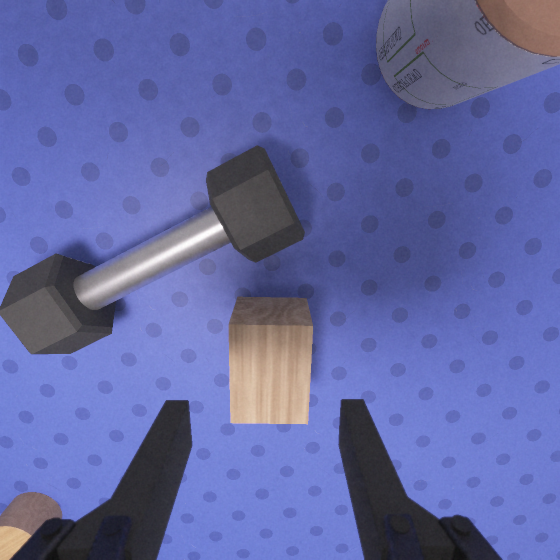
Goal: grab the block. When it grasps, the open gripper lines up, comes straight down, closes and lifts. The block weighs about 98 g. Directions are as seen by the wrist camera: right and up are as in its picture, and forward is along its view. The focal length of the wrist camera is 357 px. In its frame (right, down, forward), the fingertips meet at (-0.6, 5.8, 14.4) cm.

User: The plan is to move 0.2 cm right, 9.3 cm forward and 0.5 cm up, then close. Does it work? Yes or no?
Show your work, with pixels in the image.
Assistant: Open fingertips: (229, 360) and (319, 359)
Their height above the table: 2.7 cm
Way in: clear.
The fingers overlap it by 2.1 cm from their tips.
Width at the pads: 4.8 cm
Once gripped, the pads press on it head-on.
Weight: about 98 g
Center of mass: (270, 356), 0.1 cm horizontally from the middle of where it's gripped
The pads can hold that.
Answer: Yes

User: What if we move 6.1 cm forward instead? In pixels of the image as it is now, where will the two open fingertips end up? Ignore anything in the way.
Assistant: (217, 381) and (321, 380)

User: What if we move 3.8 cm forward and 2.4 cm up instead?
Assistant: (209, 347) and (327, 346)

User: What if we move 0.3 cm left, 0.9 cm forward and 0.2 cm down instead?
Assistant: (189, 421) and (328, 420)

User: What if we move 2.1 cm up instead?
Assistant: (190, 371) and (339, 370)

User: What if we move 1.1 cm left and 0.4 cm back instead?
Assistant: (159, 427) and (311, 426)

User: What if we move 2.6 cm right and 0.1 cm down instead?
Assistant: (254, 426) and (403, 425)

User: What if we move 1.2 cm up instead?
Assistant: (190, 392) and (339, 392)

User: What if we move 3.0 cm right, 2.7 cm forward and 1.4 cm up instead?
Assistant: (267, 371) and (392, 370)
